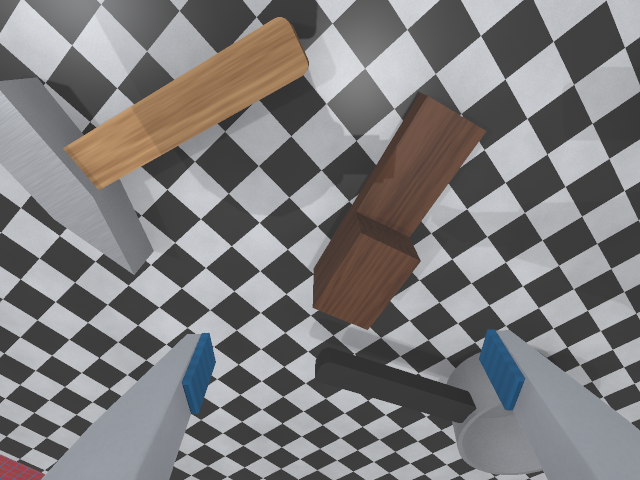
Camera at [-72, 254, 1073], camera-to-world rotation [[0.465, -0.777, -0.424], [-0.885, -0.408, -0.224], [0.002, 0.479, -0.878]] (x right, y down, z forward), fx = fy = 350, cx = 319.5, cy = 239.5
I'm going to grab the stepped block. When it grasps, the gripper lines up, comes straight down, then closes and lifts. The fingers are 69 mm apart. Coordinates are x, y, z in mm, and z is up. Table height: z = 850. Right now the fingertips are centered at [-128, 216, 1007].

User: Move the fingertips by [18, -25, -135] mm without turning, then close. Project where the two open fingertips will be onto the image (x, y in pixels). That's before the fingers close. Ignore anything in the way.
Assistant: [324, 170] and [440, 168]

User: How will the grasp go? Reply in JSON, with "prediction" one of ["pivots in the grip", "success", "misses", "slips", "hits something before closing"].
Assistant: {"prediction": "misses"}
